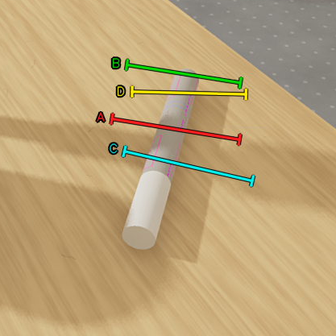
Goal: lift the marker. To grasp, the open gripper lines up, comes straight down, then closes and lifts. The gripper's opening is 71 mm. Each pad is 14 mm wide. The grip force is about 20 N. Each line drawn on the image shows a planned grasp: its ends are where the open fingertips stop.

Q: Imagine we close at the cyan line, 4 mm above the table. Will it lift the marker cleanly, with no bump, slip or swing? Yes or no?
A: Yes
